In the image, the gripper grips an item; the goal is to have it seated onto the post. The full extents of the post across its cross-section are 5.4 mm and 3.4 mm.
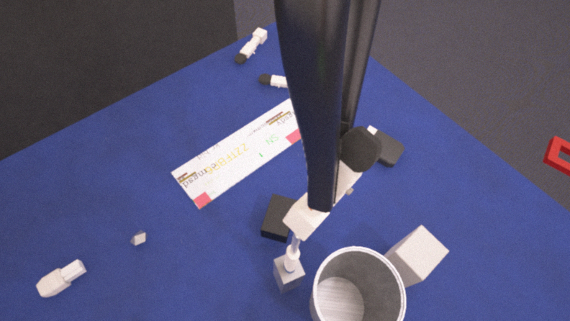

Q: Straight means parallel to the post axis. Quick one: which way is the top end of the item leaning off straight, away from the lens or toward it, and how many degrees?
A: Away from the lens, 12°
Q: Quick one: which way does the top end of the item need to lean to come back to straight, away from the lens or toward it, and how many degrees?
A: Toward the lens, 12°
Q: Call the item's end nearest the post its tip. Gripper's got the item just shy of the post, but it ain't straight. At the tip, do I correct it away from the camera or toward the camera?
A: Away
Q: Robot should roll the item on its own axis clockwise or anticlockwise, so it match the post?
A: clockwise
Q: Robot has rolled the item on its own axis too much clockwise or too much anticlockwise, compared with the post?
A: anticlockwise
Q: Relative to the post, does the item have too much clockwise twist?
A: No.
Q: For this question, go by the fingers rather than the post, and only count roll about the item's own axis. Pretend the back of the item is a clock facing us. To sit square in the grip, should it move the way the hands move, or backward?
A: It should move backward, 16°.
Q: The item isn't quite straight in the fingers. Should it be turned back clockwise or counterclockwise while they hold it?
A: It should be turned back counterclockwise, 16 degrees.
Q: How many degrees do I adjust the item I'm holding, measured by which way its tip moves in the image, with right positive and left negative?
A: 13°
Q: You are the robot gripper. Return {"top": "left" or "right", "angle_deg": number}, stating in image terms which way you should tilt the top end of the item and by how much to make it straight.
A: {"top": "left", "angle_deg": 13}
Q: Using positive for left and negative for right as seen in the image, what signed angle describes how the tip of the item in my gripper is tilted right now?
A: 13°
